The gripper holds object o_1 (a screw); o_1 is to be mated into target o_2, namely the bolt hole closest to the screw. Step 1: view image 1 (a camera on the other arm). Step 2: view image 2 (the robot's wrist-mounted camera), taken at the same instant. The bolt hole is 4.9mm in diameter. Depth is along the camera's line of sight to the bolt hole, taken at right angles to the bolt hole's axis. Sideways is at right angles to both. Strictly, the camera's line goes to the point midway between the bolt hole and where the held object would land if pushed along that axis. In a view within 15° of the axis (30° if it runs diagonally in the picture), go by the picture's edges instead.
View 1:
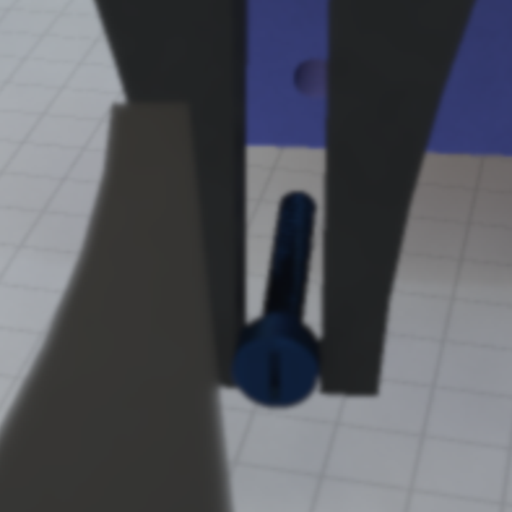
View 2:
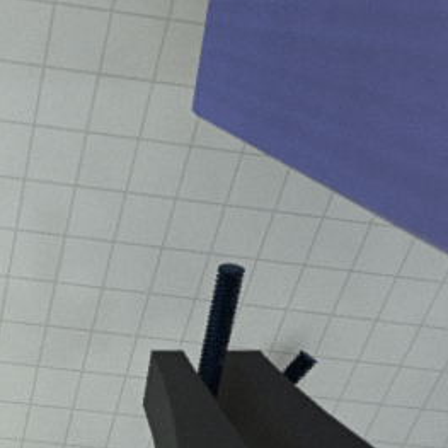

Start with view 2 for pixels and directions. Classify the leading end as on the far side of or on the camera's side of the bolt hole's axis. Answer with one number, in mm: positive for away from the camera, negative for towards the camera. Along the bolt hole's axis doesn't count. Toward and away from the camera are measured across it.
4
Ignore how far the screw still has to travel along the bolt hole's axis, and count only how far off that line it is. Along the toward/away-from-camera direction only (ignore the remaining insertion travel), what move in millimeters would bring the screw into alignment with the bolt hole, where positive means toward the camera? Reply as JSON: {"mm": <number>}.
{"mm": 4}
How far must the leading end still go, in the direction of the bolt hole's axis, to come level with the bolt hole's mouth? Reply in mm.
21 mm
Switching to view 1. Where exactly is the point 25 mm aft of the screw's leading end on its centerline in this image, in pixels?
(278, 347)
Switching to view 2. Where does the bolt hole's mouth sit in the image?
(278, 126)
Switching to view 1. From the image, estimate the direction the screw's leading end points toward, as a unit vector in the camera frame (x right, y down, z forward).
[0.17, -0.50, 0.85]
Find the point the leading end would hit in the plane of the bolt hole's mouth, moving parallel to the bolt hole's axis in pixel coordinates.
(310, 114)
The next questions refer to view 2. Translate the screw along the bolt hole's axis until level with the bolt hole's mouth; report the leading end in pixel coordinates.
(262, 120)
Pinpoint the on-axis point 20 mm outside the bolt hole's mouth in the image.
(246, 273)
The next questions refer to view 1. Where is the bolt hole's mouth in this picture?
(315, 78)
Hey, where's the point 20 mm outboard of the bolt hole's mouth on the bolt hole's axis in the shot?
(303, 164)
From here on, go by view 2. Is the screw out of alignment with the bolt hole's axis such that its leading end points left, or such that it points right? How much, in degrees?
0 deg
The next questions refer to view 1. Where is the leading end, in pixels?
(297, 206)
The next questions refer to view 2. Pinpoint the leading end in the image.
(231, 267)
